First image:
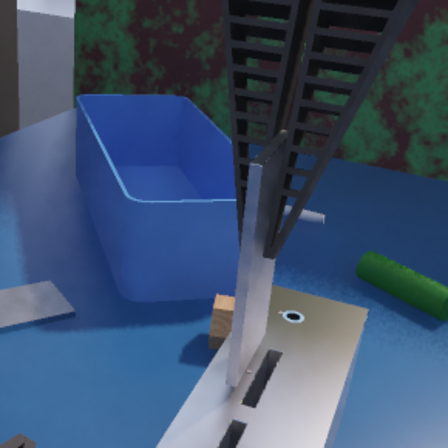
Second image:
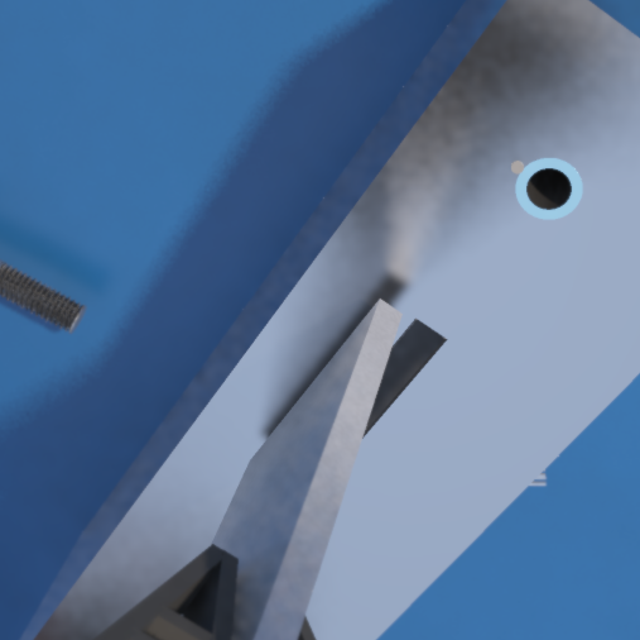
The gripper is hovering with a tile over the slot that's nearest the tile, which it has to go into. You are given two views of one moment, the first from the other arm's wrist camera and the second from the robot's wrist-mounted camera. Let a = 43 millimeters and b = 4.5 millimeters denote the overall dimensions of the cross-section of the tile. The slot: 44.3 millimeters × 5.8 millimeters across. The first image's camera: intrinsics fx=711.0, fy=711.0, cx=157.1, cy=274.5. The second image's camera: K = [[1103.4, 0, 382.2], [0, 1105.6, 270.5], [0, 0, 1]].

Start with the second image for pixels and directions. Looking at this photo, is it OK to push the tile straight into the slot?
No. Move the tile 7.4 mm right and 5.7 mm away from the camera. Then push it straight in.
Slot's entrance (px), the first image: [262, 376]
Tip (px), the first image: [246, 357]
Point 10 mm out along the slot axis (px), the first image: [266, 356]
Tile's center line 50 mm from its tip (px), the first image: [259, 253]
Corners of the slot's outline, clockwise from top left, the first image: [270, 348], [282, 351], [254, 407], [240, 403]
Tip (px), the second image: [322, 390]
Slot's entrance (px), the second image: [359, 415]
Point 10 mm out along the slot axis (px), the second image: [349, 448]
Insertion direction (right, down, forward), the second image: [0.14, -0.45, 0.88]
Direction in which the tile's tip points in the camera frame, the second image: [0.17, -0.45, 0.87]
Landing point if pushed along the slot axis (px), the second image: [327, 376]
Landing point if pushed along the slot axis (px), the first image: [245, 366]

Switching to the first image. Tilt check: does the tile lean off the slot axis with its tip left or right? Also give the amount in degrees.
Right, 1°
